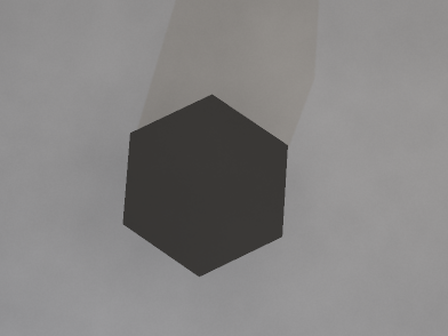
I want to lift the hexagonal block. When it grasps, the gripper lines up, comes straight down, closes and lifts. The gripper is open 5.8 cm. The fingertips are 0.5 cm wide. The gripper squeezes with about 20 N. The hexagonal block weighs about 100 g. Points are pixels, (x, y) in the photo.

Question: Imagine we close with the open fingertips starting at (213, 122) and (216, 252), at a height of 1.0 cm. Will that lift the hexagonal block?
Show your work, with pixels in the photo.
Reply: Way in: a finger hits the hexagonal block at (233, 260).
Answer: No.
